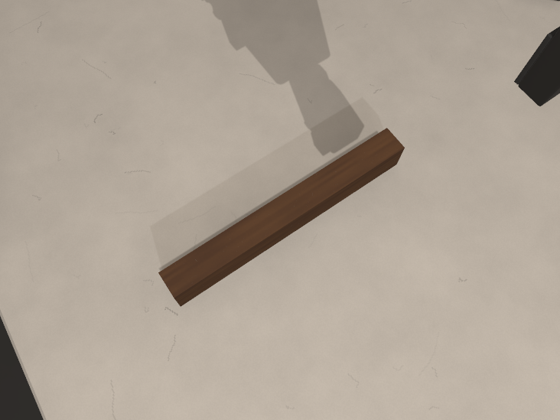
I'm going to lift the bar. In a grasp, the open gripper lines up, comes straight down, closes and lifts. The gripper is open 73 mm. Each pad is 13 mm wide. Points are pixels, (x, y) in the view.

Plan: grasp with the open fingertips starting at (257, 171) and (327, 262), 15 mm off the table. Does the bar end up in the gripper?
Yes
